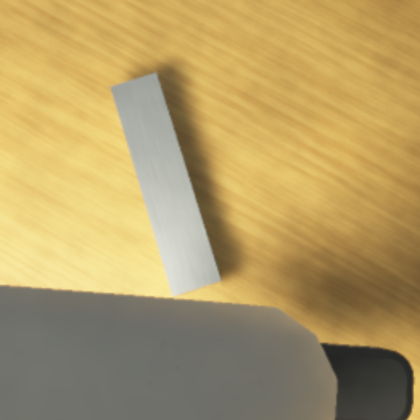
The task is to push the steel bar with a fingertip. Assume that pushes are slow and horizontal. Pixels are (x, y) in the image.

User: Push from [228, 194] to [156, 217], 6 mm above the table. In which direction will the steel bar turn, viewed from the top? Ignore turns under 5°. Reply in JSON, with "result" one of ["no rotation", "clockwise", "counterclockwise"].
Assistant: {"result": "clockwise"}
